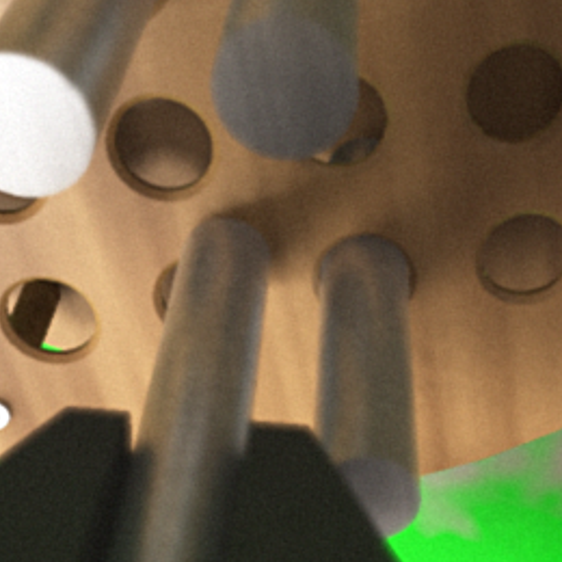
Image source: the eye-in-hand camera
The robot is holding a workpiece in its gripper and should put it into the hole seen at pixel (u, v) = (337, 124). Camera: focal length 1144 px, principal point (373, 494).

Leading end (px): (226, 258)
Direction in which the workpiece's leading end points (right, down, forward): [-0.01, -0.65, 0.76]
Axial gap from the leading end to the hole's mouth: 1 mm
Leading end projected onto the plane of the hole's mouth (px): (227, 252)
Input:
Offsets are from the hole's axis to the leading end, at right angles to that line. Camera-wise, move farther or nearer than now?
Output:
Nearer
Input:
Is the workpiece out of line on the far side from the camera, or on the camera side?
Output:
On the far side from the camera, 15 mm.
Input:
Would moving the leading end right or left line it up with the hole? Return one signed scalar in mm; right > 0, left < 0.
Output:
9
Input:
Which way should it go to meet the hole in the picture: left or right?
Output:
Right
